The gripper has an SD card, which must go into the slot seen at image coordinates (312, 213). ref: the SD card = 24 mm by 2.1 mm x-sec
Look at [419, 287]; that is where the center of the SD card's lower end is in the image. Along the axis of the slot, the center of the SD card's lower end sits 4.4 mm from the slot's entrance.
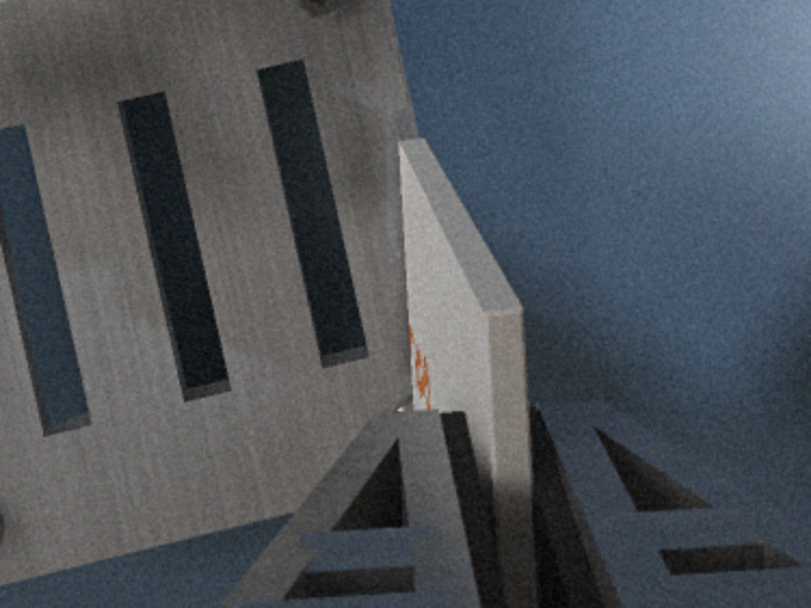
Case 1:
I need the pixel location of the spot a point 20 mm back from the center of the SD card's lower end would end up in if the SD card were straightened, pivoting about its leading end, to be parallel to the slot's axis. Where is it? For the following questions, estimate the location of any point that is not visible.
[456, 430]
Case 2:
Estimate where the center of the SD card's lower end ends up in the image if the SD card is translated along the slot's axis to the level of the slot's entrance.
[413, 264]
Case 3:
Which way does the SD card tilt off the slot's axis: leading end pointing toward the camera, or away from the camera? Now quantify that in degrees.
1.1° away
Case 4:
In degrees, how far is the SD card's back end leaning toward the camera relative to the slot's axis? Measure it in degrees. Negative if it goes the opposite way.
1.1
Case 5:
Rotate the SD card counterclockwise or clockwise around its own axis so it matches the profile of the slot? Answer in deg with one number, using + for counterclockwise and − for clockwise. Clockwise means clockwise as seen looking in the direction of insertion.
9.4
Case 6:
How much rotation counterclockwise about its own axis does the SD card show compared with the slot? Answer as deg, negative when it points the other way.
-9.4
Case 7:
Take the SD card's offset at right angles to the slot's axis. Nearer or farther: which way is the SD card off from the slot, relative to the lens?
Farther
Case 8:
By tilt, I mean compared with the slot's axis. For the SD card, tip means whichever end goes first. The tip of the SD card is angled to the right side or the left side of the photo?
It is angled to the left side.
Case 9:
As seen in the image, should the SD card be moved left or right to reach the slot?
Left
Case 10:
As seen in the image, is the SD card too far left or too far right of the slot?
Too far right
